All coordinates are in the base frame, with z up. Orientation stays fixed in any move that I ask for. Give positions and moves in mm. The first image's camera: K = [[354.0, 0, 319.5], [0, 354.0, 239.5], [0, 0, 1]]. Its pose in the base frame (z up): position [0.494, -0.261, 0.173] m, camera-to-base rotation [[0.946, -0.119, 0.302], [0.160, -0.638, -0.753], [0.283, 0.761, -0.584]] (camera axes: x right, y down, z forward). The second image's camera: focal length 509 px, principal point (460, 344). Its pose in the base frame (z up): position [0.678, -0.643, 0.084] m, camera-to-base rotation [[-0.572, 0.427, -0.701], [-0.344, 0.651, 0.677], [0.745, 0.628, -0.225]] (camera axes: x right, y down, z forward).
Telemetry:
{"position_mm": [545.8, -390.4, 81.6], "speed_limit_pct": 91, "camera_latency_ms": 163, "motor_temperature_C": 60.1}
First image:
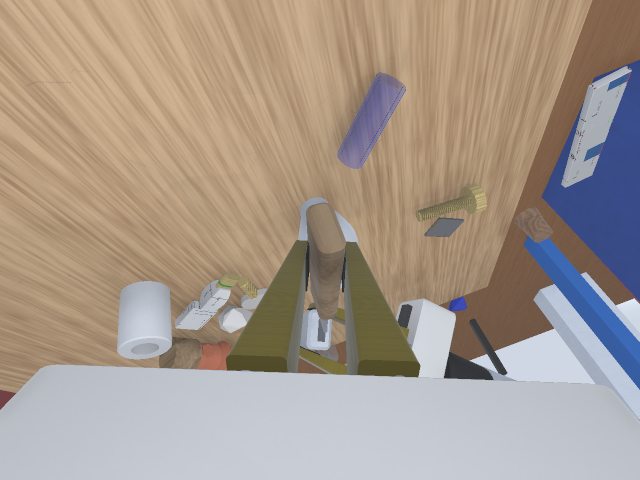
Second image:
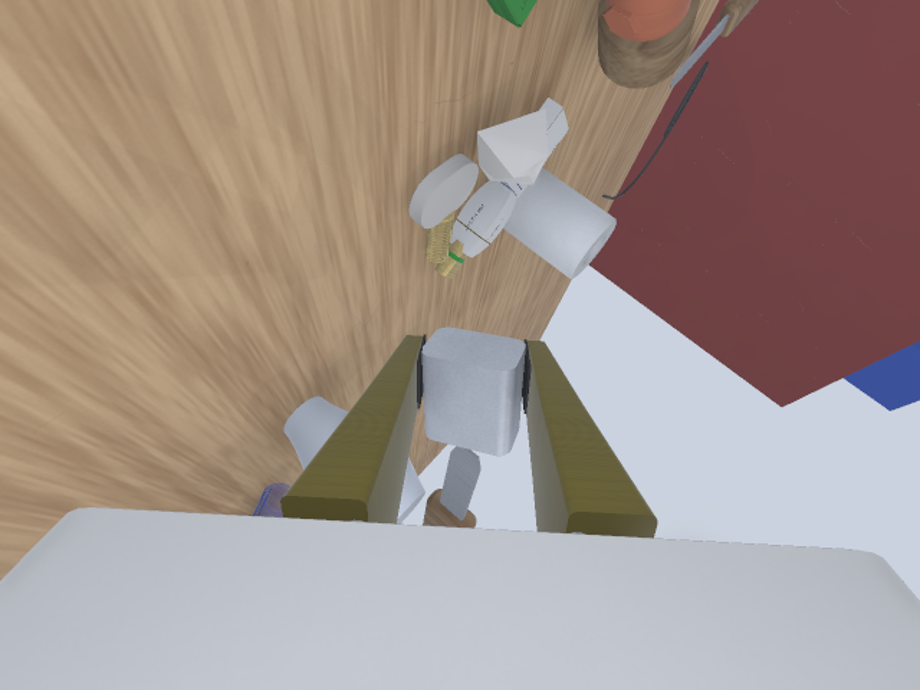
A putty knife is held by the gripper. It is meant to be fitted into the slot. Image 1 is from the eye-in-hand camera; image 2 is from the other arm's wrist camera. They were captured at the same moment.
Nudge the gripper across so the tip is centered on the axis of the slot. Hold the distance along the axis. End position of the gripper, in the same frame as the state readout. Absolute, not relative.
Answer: [546.5, -391.3, 83.5]
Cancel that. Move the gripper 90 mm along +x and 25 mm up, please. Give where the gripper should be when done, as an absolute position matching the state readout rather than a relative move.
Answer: [635.8, -390.4, 106.6]
